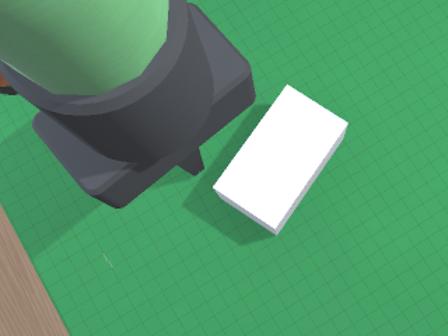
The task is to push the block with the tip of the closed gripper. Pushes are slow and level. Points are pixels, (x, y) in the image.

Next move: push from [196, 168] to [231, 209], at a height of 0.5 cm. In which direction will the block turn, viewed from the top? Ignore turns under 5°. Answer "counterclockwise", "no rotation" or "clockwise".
counterclockwise
